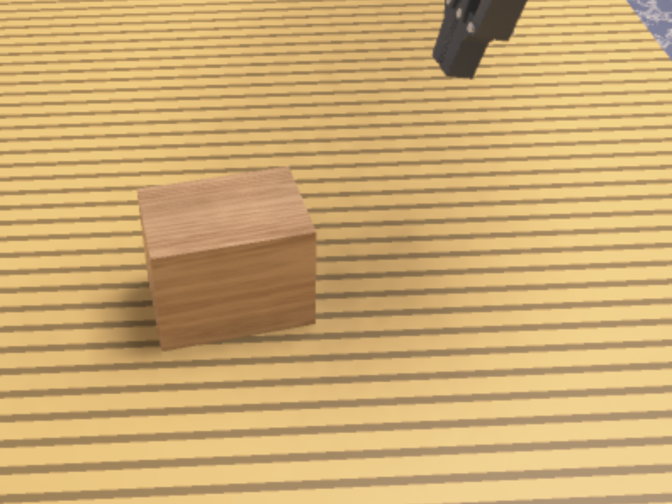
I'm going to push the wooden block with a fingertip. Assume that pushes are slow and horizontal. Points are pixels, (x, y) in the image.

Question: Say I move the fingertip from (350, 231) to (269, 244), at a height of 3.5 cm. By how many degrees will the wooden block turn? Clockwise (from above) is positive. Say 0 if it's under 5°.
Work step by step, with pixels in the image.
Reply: In the image, it goes mostly left.
The center of mass is at (226, 257). Projected to the push's height, it's at (226, 251).
The push's line passes through the center of mass.
Pushing left, through the center of mass, slides it with almost no turn.
Answer: 0
